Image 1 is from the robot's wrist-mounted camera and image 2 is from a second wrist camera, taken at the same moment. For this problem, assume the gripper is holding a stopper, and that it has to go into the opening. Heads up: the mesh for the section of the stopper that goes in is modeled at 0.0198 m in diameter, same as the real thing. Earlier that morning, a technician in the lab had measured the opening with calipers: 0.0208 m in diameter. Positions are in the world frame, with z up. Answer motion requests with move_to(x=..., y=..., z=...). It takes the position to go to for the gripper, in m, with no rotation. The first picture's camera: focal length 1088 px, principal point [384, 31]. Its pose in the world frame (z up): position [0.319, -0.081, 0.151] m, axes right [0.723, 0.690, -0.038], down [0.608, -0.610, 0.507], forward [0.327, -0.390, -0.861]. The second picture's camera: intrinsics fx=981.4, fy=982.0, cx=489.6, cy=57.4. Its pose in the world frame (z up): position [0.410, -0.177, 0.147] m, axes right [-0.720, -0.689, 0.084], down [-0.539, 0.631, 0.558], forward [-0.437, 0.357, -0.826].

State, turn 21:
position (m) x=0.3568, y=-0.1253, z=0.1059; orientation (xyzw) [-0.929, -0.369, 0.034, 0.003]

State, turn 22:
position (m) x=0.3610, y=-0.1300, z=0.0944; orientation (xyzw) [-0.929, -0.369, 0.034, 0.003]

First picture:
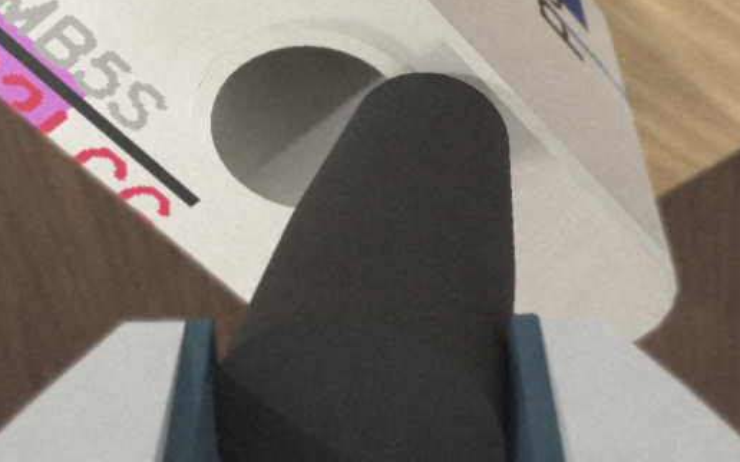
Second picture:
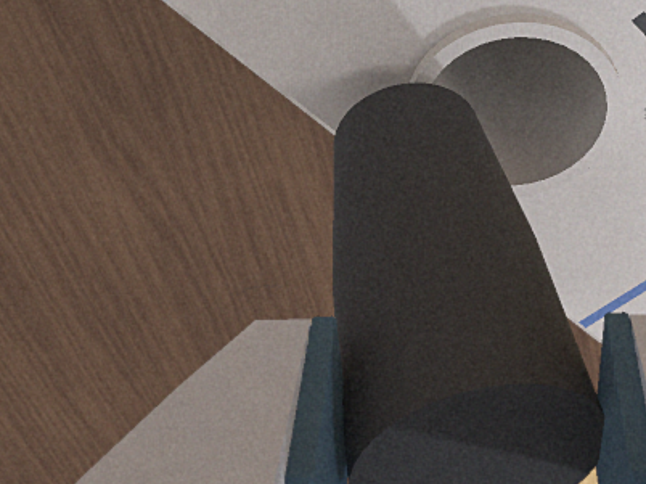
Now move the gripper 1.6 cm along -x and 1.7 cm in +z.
move_to(x=0.3450, y=-0.1300, z=0.1114)

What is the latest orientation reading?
[-0.929, -0.369, 0.034, 0.003]
